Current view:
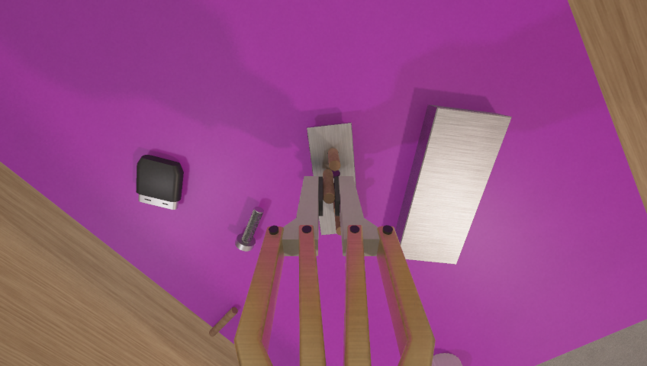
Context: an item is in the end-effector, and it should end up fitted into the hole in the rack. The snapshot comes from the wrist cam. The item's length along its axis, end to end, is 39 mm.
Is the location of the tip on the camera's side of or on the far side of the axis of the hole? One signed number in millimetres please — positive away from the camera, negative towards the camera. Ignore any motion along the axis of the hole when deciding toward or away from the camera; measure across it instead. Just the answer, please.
-0.7
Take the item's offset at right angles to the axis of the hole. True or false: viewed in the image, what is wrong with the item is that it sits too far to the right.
False
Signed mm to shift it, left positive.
-5.0 mm
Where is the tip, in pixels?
(327, 173)
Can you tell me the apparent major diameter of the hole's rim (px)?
10 px
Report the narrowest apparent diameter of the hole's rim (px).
9 px
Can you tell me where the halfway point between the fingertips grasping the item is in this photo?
(328, 183)
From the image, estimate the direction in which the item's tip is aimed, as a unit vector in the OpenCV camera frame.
[0.00, -0.37, 0.93]
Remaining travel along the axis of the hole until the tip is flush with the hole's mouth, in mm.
0.1 mm
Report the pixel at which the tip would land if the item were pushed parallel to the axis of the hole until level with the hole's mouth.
(327, 173)
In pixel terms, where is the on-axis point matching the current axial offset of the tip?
(335, 173)
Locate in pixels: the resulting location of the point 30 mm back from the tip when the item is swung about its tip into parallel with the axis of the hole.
(328, 192)
